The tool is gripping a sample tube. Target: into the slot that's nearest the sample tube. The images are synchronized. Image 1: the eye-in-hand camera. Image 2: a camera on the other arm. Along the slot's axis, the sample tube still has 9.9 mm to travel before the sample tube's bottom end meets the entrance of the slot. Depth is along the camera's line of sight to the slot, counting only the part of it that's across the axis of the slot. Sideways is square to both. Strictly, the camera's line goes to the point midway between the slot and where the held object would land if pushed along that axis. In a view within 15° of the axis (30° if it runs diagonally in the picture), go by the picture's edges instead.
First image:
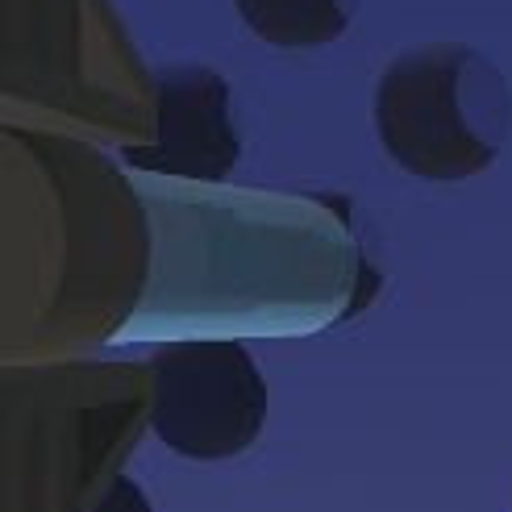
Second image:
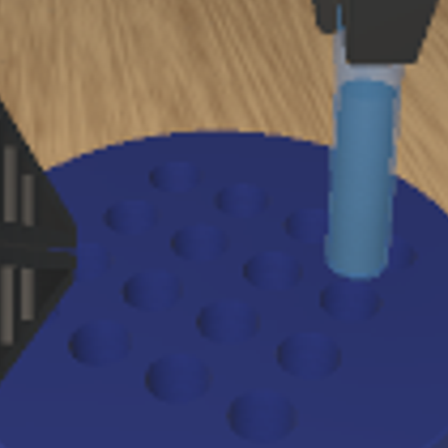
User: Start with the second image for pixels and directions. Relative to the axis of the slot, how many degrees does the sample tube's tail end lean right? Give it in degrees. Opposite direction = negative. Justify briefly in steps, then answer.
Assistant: Tip at (356, 264)
30 mm back along its center line: (365, 134)
If it were straight, that would be at (368, 145)
The difference has a component of 4.8 px left
At about 5.12 px/mm, that's 4.8 / 5.12 = 0.9 mm
Its tail end leans asin(0.9 / 30) = 2° that way, so its tip points right
So: -2
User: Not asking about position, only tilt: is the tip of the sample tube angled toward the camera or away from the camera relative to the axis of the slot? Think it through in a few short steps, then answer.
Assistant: If it were straight, the sample tube would be seen about 50° from end-on
It's seen about 59° from end-on
Its tail end leans 59 - 50 = 9° away from the camera, so its tip points toward the camera
So: toward
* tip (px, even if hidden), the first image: (294, 267)
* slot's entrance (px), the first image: (320, 257)
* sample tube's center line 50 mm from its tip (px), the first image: (84, 252)
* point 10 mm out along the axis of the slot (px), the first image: (287, 271)
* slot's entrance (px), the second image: (350, 300)
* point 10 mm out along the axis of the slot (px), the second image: (354, 265)
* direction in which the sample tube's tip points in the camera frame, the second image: [0.02, 0.84, 0.55]
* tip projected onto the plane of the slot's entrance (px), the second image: (352, 299)
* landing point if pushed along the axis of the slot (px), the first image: (326, 253)
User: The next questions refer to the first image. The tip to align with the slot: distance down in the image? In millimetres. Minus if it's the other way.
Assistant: 0.1
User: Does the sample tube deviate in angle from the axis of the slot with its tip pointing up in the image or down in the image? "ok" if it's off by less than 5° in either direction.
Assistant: down
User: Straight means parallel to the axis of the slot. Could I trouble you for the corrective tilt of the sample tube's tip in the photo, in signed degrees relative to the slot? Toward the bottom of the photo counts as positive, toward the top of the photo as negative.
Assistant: -8°
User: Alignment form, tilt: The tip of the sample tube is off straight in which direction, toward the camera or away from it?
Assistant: The tip is off straight by 5° away from the camera.
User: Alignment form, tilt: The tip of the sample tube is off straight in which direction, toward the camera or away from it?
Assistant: The tip is off straight by 5° away from the camera.
